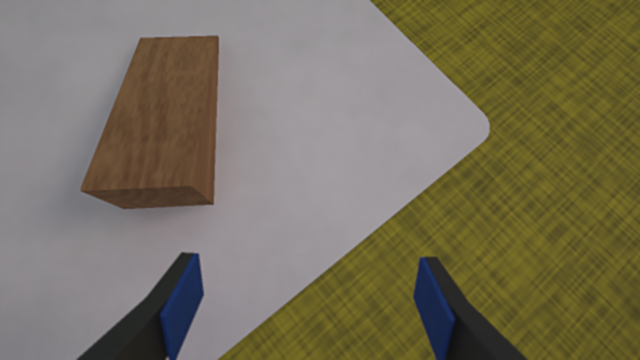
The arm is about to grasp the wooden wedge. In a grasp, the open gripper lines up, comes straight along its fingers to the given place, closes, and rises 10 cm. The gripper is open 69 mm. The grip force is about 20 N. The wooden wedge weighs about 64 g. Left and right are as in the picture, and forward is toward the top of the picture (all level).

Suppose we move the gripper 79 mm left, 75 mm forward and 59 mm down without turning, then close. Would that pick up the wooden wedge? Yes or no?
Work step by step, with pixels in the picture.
Open fingertips: [101, 134] and [229, 137]
Their height above the table: 10 mm
Way in: clear.
The fingers overlap it by 41 mm from their tips.
Width at the pads: 49 mm
Once gripped, the pads press on it head-on.
Weight: about 64 g
Center of mass: [165, 131]
The pads can hold that.
Answer: Yes
